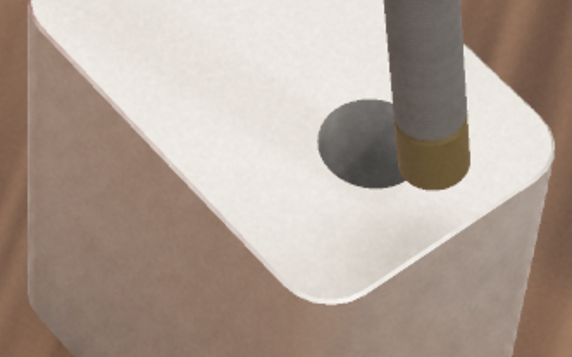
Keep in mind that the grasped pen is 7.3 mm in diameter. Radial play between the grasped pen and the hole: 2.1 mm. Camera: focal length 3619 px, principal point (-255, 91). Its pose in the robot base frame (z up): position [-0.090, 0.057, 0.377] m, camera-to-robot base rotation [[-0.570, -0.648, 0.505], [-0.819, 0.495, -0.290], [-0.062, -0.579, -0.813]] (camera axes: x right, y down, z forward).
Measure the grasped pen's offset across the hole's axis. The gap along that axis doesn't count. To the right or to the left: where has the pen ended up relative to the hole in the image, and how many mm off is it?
To the right, 6.7 mm
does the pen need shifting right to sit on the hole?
no
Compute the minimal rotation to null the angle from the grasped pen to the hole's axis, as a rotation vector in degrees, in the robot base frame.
[4, -7, 0]
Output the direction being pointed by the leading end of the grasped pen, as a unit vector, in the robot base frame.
[-0.12, -0.07, -0.99]
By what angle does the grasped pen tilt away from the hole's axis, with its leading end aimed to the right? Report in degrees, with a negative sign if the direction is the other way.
8
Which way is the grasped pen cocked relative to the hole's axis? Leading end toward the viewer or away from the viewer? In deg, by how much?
2 deg toward
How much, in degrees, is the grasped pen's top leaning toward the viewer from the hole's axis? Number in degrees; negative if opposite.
-2
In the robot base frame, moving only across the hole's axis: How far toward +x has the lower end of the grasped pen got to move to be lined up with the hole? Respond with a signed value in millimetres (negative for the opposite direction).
9.9
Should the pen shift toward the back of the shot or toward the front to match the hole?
Toward the back
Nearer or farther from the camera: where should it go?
farther
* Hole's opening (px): (372, 143)
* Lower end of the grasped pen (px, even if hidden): (434, 167)
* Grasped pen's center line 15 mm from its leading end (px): (427, 76)
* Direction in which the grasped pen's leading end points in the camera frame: [0.19, 0.62, 0.76]
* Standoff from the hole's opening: 7.8 mm
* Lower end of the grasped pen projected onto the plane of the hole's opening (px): (427, 210)
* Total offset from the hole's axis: 9.9 mm
